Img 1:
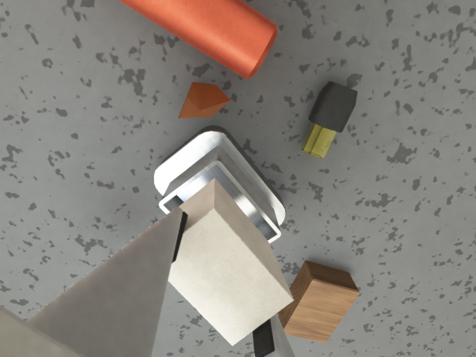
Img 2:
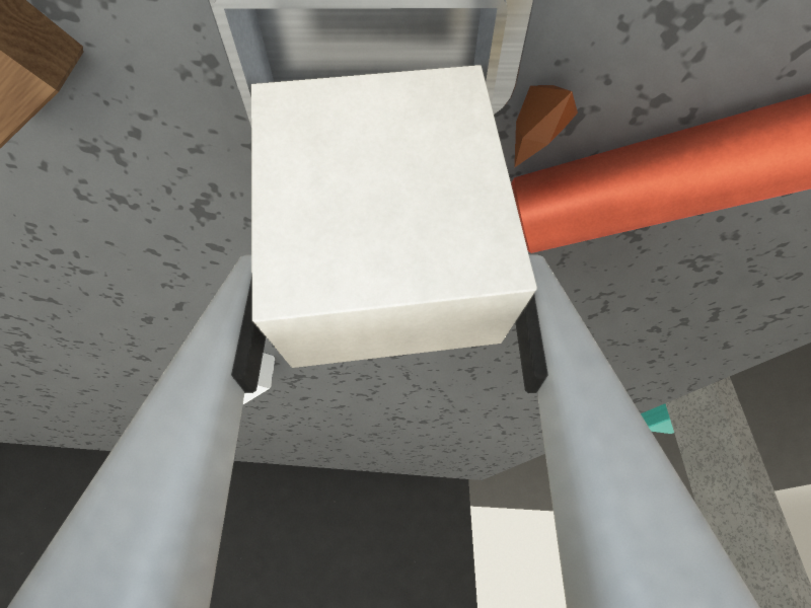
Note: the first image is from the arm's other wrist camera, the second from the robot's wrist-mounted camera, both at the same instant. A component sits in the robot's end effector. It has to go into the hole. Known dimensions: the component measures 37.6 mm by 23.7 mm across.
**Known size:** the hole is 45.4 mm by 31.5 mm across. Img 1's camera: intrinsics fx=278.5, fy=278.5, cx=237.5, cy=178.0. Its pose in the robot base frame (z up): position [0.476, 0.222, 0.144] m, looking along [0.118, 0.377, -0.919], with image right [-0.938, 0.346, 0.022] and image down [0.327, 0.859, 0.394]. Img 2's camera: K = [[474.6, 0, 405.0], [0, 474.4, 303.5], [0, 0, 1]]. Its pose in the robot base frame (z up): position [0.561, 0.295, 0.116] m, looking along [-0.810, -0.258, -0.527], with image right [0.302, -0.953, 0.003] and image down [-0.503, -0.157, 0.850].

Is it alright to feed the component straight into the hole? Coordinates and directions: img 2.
Not yet. Tilt the component's rear end 8 degrees left and 9 degrees to the near side, pivoting on its leading end. Then guide it straight in.
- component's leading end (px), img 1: (221, 227)
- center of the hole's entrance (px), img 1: (221, 220)
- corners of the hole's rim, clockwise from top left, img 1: (162, 204), (216, 163), (277, 234), (226, 267)
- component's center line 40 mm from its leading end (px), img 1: (223, 279)
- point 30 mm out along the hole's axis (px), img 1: (219, 263)
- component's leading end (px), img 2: (371, 126)
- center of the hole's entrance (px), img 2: (367, 94)
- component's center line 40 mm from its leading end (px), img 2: (396, 327)
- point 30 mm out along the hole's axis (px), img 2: (359, 208)
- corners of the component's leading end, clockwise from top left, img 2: (251, 83), (480, 64), (463, 158), (284, 175)
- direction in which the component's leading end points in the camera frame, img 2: [-0.12, -0.92, 0.37]
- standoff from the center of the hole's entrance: 8.4 mm
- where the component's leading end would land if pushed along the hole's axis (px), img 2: (373, 98)
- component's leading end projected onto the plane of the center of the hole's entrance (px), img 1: (221, 217)
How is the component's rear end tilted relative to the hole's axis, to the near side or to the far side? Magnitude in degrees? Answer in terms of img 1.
near side, 12 degrees
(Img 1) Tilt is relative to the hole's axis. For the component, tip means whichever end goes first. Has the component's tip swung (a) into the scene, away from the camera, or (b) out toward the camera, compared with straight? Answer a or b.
a
